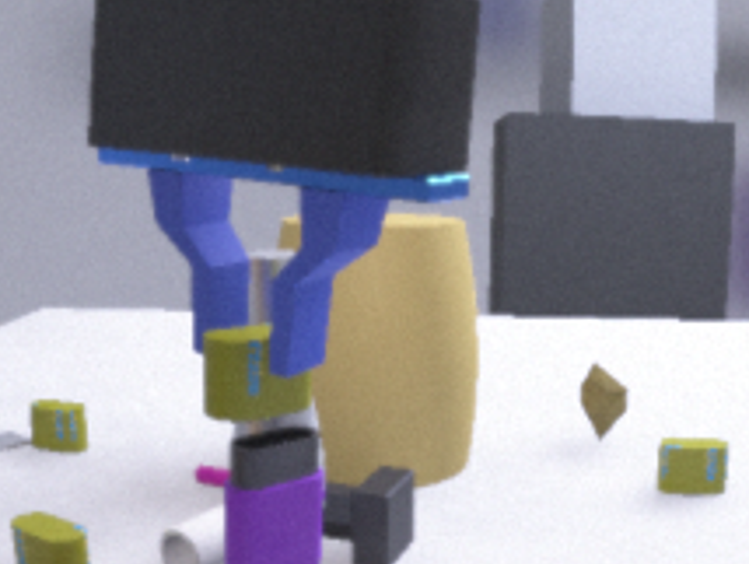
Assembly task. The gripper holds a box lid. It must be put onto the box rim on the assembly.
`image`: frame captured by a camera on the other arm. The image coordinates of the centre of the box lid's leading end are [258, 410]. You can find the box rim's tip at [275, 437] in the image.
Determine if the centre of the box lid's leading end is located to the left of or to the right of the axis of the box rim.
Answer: left
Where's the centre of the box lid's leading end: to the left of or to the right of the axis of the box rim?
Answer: left
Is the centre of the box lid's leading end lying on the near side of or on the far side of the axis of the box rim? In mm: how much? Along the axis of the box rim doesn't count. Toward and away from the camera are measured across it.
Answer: Hard to tell from this view: probably between 1.0 mm to the near side and 12.0 mm to the far side. A closer look or another angle would help.
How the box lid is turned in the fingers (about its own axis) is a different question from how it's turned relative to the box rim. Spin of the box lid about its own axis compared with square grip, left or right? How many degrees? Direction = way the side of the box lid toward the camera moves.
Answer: 17° left
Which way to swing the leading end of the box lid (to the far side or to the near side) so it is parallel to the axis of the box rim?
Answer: far side
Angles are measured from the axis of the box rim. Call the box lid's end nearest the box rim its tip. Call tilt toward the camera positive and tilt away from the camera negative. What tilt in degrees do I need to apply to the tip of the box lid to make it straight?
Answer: -3°
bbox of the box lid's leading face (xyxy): [203, 398, 310, 423]
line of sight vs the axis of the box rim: 69°
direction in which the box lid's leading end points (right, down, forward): [-0.06, 0.98, 0.18]
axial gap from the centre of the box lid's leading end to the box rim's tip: 5.7 mm
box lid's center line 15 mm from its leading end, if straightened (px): [259, 361]
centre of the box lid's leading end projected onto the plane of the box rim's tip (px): [257, 428]
